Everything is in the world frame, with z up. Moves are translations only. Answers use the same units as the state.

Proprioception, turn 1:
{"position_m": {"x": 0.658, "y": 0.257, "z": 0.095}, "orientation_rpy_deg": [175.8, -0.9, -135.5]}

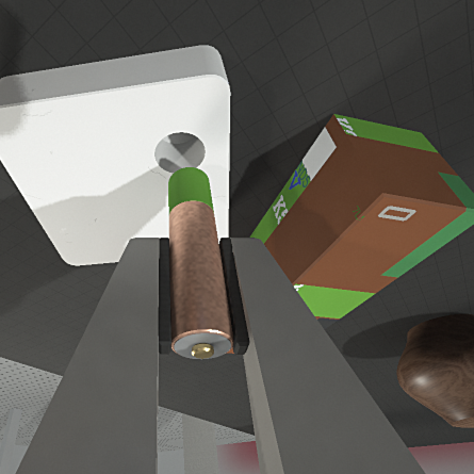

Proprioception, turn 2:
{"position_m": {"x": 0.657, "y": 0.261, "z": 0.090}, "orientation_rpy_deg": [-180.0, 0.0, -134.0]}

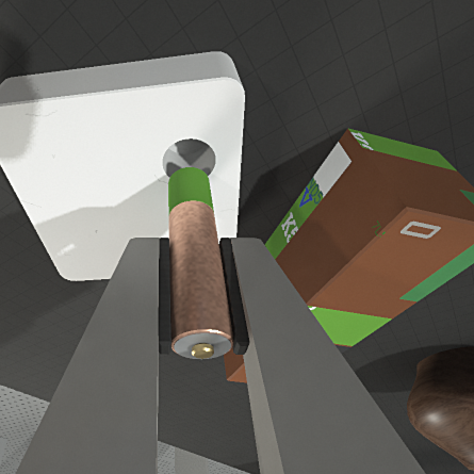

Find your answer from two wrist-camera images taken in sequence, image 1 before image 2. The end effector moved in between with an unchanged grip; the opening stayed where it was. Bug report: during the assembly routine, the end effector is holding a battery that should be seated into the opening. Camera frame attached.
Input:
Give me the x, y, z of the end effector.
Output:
{"x": 0.657, "y": 0.261, "z": 0.090}
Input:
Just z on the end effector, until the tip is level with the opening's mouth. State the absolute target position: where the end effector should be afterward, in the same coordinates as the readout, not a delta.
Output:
{"x": 0.657, "y": 0.261, "z": 0.089}
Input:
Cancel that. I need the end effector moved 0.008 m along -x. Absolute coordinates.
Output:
{"x": 0.649, "y": 0.261, "z": 0.090}
